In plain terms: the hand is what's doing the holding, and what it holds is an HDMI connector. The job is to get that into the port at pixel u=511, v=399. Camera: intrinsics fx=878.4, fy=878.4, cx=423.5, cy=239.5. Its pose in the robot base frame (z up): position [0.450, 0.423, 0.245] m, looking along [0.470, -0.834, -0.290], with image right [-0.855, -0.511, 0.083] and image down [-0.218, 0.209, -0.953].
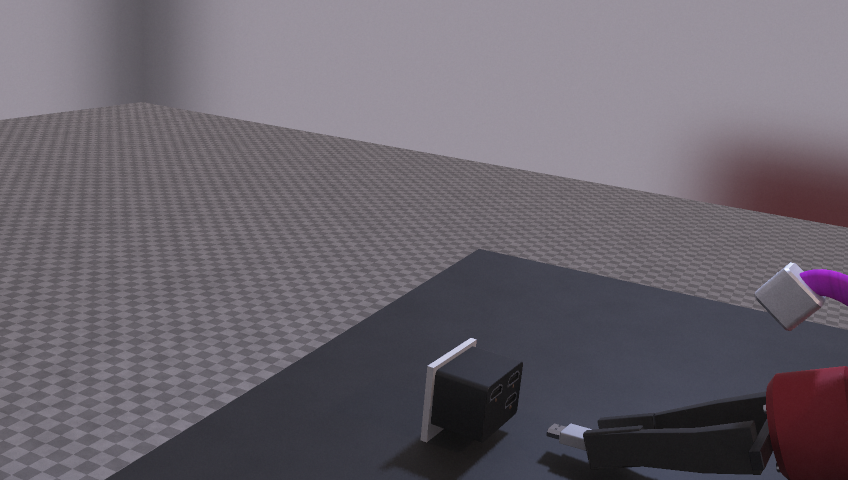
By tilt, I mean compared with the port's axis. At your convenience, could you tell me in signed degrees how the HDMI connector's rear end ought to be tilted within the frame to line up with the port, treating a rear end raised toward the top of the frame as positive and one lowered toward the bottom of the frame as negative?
-3°
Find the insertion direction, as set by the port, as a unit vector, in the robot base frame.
[1.00, 0.00, 0.00]
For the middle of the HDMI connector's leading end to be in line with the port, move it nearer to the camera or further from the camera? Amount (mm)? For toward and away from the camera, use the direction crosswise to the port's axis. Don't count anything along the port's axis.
5.9 mm nearer
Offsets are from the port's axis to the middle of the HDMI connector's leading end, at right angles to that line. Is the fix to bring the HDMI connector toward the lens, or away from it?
Toward the lens, 5.9 mm.
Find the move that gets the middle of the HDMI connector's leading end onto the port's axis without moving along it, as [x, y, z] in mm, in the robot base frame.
[0.0, 0.7, 11.0]
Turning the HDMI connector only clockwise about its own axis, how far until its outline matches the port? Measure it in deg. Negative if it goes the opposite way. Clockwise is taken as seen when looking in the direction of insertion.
-7
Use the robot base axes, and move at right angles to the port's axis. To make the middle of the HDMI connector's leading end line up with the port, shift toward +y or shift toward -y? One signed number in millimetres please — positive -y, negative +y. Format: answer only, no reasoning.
-0.7
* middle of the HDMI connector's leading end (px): [550, 429]
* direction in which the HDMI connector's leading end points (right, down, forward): [-0.87, -0.16, 0.46]
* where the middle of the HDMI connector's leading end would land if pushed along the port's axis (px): [509, 414]
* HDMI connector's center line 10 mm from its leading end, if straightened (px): [566, 434]
